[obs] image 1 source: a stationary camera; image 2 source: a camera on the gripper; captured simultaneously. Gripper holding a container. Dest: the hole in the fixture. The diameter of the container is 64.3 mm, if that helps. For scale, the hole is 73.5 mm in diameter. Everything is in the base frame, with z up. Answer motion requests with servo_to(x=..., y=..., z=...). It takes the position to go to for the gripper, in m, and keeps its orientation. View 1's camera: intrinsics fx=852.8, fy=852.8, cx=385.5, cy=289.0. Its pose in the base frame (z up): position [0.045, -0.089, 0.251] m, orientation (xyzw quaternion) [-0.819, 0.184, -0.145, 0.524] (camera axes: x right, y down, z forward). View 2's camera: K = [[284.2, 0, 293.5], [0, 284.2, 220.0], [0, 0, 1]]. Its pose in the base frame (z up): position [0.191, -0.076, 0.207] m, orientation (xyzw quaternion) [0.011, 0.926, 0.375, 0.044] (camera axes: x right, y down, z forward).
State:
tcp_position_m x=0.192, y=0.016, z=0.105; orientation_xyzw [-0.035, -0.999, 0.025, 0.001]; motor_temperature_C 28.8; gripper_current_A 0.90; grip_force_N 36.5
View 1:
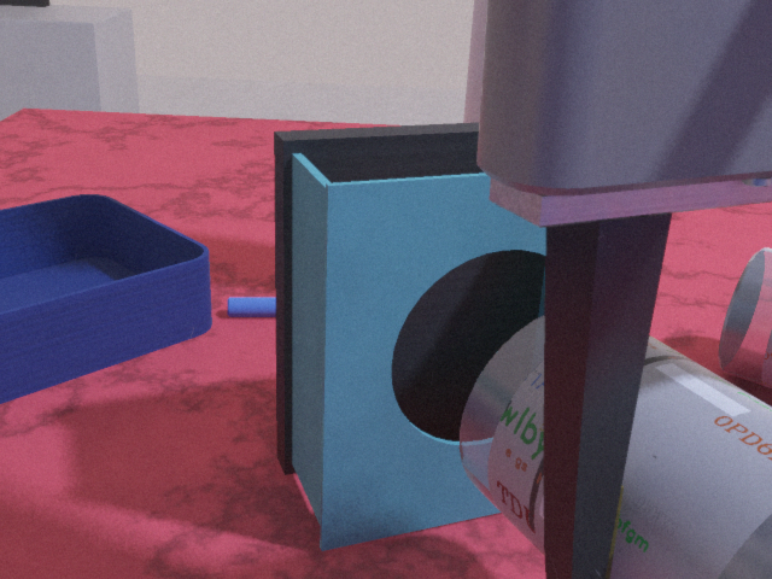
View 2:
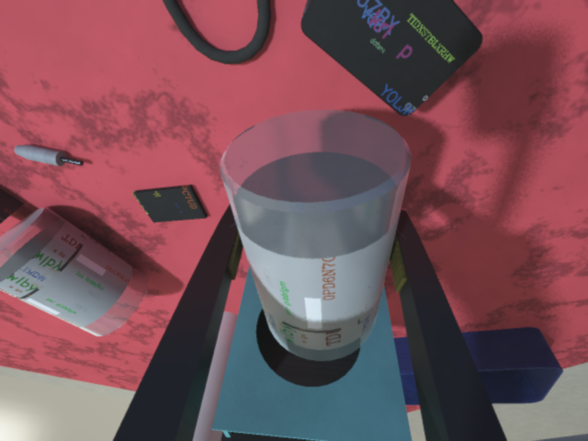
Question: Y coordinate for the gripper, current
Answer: 0.016
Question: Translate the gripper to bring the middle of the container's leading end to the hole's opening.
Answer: servo_to(x=0.199, y=0.054, z=0.101)
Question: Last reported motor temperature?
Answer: 28.8 C
